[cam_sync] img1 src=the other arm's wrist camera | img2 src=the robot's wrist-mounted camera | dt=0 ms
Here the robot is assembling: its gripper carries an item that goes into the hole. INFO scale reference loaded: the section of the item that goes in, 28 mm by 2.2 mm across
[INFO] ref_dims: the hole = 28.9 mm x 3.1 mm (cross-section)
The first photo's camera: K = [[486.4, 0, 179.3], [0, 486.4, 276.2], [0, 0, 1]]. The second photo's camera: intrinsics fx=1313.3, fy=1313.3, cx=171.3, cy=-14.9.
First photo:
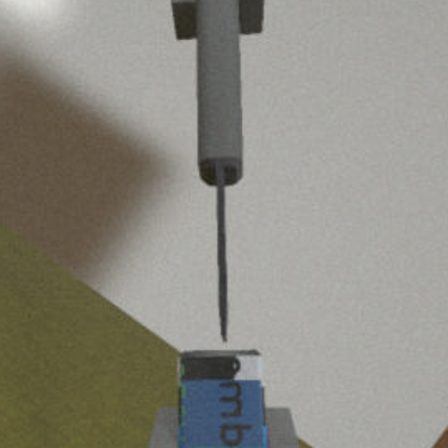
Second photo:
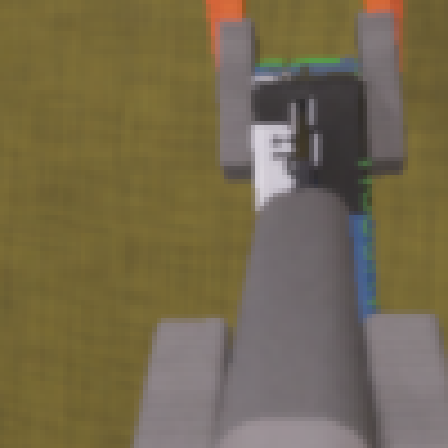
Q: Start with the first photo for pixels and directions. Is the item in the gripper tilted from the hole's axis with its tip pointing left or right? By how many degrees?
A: 0 degrees
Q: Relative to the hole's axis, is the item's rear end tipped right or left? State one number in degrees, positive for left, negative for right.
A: 0
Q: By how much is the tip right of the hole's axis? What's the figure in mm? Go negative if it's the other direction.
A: -0.2
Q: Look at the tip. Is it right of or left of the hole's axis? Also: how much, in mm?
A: left, 0.2 mm
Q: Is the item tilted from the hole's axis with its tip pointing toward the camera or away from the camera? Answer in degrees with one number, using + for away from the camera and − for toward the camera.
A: 0
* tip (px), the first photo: [224, 339]
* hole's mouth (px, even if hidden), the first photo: [225, 352]
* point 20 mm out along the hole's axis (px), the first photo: [223, 284]
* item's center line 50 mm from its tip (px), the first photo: [221, 177]
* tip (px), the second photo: [308, 181]
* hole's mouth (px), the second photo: [307, 177]
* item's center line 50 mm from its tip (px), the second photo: [305, 253]
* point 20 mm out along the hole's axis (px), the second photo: [306, 201]
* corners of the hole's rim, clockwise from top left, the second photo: [294, 101], [311, 100], [319, 252], [303, 253]
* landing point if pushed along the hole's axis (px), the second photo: [308, 176]
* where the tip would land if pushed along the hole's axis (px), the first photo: [224, 352]
